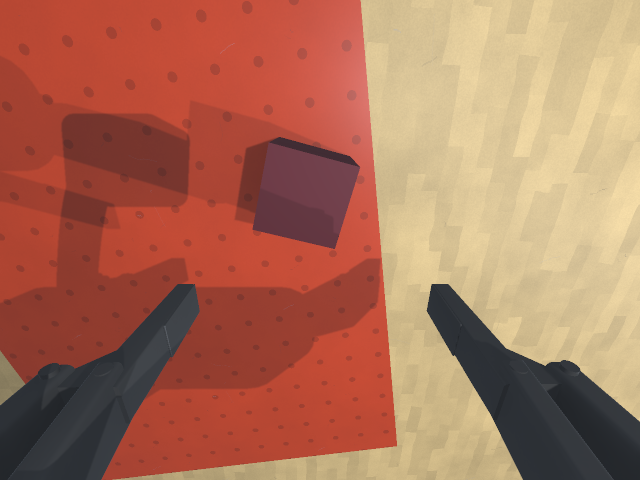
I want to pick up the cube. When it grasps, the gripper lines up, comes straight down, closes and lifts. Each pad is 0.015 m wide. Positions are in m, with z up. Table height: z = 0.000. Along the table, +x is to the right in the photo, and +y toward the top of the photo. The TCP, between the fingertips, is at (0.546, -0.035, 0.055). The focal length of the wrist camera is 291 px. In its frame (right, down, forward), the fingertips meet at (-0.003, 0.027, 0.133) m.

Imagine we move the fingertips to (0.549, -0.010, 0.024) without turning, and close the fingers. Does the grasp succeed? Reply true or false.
true

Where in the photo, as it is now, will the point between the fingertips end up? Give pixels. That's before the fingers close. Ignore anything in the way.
(319, 223)

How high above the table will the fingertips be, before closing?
0.024 m
